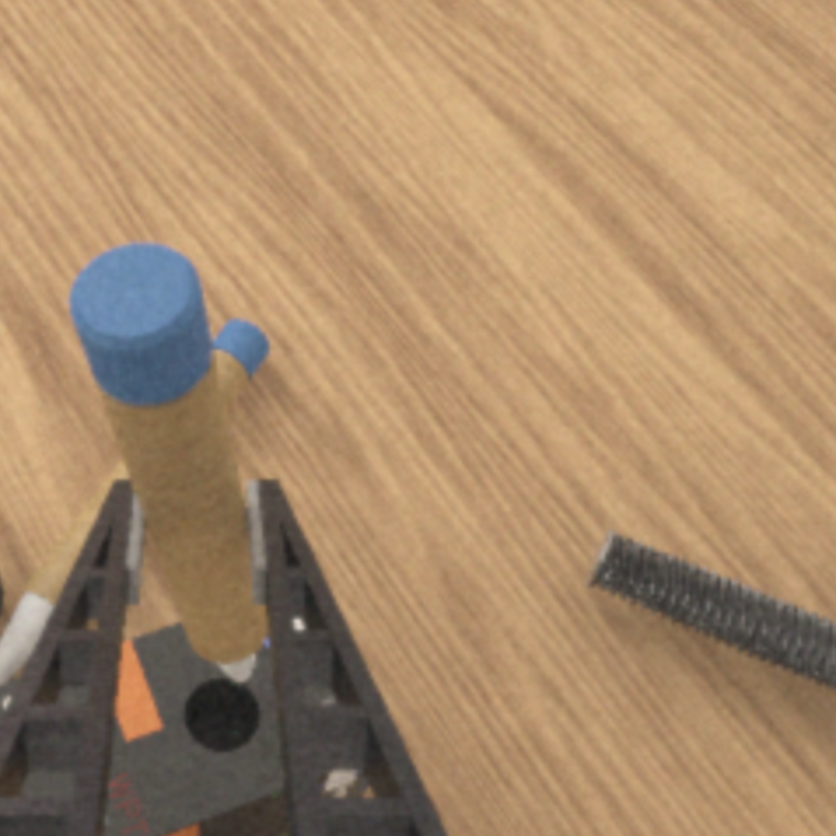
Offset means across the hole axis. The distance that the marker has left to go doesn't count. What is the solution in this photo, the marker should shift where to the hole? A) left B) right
A

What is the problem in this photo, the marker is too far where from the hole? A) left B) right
B

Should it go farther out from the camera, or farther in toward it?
Farther in toward the camera, 5.9 mm.

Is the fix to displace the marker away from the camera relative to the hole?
No

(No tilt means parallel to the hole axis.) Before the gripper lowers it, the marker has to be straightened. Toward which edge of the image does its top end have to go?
Right

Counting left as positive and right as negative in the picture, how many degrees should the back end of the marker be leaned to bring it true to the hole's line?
-7°
